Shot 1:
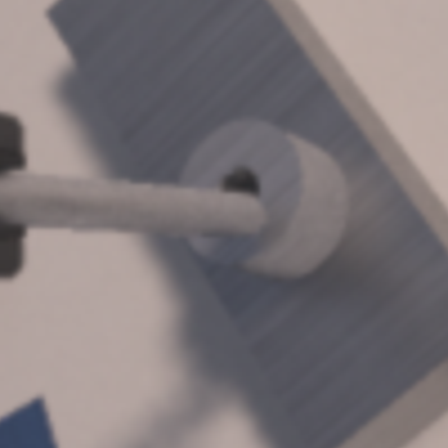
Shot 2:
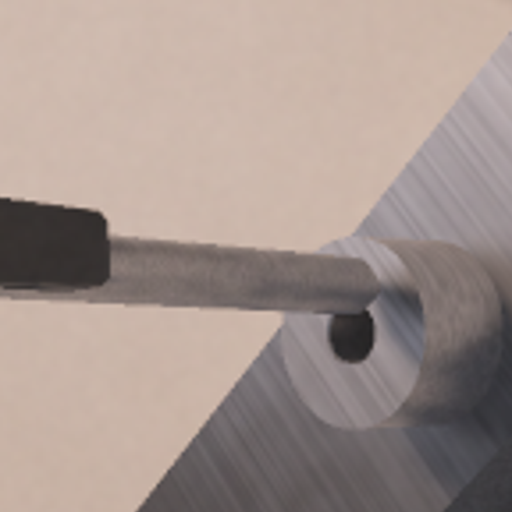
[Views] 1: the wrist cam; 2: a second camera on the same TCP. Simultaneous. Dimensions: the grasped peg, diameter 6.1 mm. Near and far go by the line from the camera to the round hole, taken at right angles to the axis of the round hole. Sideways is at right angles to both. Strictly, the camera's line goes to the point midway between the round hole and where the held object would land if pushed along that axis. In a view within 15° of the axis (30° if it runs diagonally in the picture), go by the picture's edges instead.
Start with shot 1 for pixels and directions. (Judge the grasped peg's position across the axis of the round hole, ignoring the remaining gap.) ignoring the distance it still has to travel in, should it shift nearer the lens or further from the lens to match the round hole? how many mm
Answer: further from the lens, 5.9 mm
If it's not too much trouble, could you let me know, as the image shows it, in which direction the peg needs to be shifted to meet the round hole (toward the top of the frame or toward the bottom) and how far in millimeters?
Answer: Toward the top of the frame, 2.2 mm
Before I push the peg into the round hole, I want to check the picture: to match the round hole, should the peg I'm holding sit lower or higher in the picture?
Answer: higher
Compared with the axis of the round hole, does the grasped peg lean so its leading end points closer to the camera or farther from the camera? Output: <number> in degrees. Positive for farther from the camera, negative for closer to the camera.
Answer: 4
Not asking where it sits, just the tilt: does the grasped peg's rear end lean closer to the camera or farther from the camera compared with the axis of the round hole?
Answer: closer
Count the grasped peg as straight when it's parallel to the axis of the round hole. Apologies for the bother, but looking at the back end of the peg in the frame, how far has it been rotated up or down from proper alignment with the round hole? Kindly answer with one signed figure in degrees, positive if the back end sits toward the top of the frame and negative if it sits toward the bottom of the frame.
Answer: -10°
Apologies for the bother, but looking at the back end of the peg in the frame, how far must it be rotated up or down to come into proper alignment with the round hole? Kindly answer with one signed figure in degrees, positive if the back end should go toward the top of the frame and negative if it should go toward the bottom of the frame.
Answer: +10°
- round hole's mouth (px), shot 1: (238, 191)
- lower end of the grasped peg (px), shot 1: (257, 217)
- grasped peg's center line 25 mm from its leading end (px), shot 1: (152, 209)
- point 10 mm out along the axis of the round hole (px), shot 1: (198, 173)
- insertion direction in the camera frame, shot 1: [0.58, 0.17, 0.79]
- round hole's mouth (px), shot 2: (351, 333)
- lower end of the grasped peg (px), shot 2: (369, 287)
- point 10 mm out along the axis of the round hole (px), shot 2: (285, 333)
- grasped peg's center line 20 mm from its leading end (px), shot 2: (261, 279)
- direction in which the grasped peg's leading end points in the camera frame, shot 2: [0.59, -0.01, 0.81]
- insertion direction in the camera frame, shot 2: [0.72, -0.03, 0.69]
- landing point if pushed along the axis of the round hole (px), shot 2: (379, 287)
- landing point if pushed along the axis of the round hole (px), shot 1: (263, 219)
